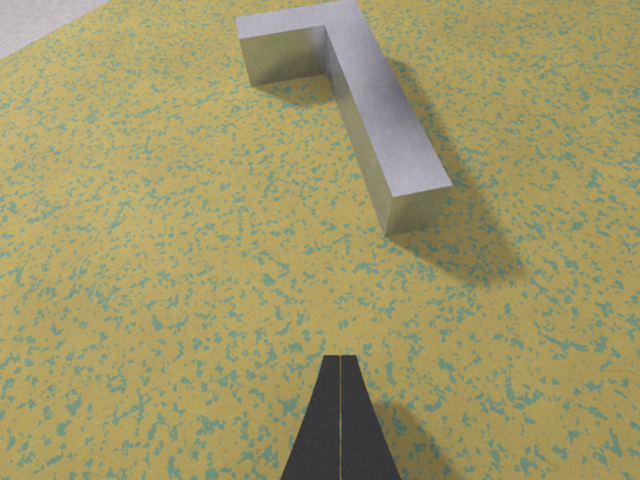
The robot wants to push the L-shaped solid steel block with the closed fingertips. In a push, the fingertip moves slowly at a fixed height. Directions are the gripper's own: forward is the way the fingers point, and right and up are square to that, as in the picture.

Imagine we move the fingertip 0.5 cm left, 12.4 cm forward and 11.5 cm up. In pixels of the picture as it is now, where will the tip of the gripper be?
[330, 67]

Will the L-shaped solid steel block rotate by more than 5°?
No

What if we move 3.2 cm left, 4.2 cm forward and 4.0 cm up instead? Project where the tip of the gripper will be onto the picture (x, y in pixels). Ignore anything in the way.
[265, 221]

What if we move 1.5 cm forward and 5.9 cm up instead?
[338, 187]
